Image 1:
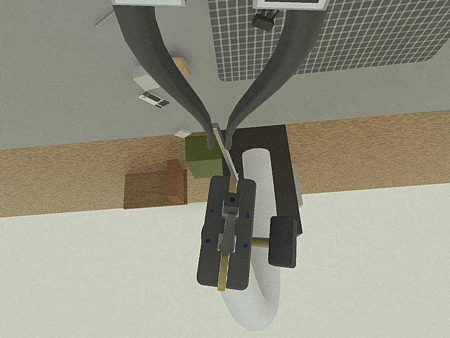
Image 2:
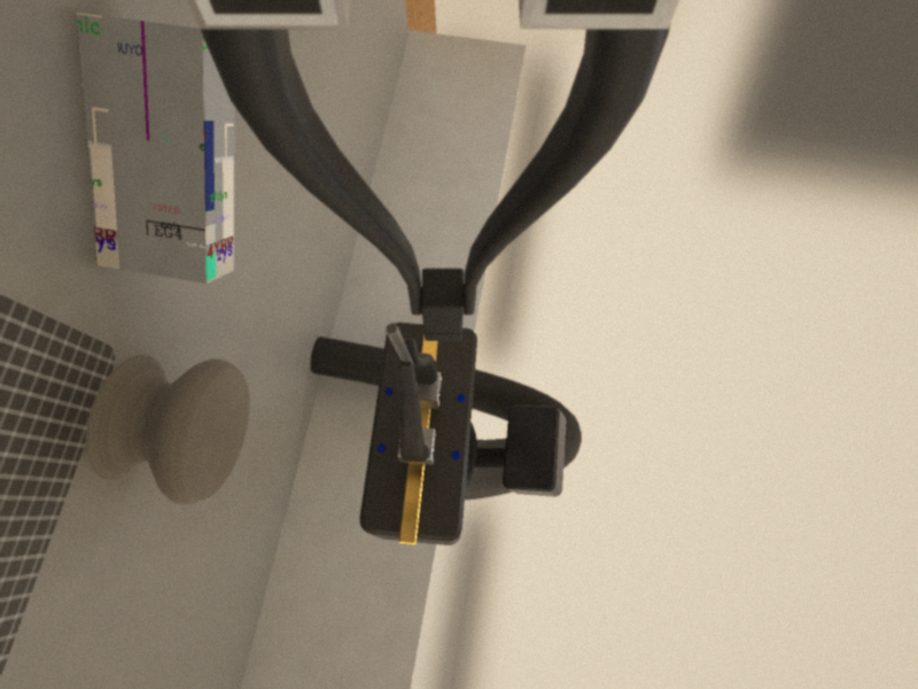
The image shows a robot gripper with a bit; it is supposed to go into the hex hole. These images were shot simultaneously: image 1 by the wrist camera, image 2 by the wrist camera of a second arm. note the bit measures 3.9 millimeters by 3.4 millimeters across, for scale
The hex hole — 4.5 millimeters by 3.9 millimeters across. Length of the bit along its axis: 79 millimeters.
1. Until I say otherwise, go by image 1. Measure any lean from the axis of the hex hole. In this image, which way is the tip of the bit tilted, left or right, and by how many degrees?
Right, 11 degrees
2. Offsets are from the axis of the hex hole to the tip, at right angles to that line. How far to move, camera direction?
15.6 mm toward the camera.
